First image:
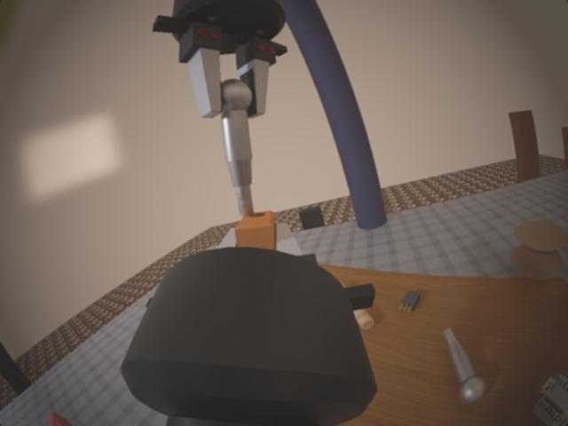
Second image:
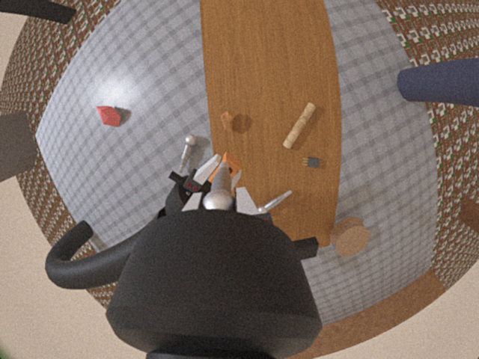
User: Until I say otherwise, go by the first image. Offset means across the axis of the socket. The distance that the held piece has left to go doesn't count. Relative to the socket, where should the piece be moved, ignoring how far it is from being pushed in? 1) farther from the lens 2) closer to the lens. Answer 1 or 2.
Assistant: 2
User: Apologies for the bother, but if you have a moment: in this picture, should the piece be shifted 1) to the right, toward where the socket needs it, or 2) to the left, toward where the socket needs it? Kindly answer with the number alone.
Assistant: 1
